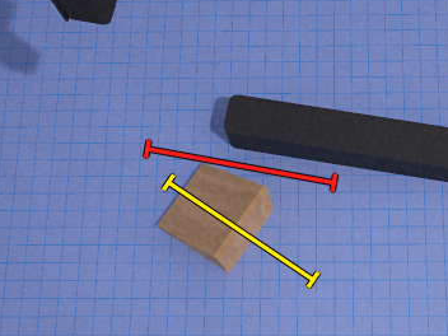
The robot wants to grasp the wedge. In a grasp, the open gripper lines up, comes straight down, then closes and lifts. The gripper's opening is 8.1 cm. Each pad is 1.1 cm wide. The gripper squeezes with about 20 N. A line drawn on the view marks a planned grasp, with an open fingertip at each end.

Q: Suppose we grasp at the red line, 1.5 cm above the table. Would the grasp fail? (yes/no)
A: yes
